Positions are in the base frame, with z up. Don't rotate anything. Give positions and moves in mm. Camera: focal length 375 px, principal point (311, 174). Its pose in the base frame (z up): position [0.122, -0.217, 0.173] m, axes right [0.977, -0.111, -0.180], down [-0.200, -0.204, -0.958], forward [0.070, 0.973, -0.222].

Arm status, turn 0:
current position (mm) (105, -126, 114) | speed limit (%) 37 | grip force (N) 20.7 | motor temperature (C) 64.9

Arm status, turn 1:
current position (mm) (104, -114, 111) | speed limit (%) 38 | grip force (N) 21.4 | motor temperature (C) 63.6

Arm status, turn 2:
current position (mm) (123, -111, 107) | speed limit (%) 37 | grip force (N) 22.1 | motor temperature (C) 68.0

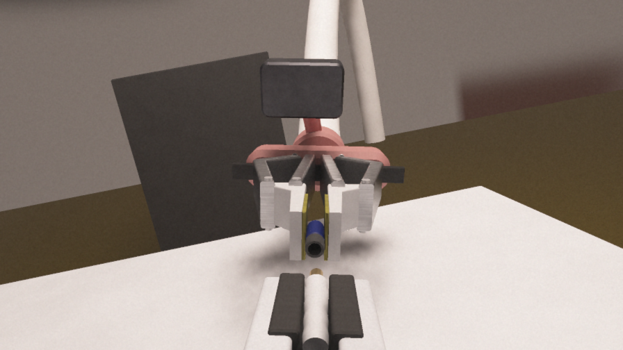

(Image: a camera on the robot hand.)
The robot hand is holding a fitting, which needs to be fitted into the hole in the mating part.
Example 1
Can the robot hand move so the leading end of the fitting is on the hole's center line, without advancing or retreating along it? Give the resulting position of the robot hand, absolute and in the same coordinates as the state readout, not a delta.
(122, -111, 108)
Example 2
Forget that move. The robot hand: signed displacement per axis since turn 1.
(19, 3, -4)
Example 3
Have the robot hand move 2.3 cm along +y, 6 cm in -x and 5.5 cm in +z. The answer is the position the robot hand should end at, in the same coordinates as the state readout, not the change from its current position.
(63, -88, 162)
